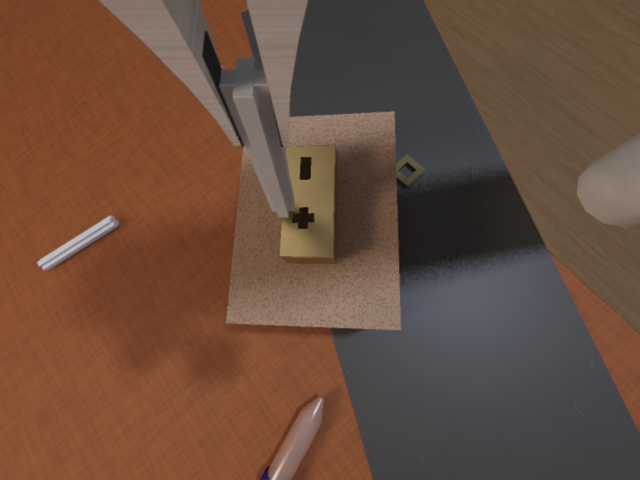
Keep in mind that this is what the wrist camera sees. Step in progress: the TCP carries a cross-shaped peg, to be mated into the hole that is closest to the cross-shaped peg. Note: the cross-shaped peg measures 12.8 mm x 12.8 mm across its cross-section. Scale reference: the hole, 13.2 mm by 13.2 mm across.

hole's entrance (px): (303, 217)
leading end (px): (283, 206)
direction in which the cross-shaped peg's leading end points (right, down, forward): [-0.01, 0.26, 0.97]
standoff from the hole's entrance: 8.5 mm
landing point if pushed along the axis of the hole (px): (287, 211)

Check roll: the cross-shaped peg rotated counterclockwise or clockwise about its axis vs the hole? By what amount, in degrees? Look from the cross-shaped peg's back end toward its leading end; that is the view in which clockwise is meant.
3° counterclockwise

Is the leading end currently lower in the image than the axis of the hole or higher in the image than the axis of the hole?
higher

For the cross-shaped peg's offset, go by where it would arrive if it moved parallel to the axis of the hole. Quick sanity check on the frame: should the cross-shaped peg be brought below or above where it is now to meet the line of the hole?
Below

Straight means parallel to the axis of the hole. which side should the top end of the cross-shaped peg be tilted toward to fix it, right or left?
left

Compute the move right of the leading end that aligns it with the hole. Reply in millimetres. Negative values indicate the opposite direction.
9.6

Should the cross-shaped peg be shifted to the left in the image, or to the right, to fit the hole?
It should be shifted to the right.

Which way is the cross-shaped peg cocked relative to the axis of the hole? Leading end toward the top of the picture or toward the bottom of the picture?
down

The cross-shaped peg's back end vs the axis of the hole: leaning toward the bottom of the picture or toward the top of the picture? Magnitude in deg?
2° up
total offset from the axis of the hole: 10.5 mm
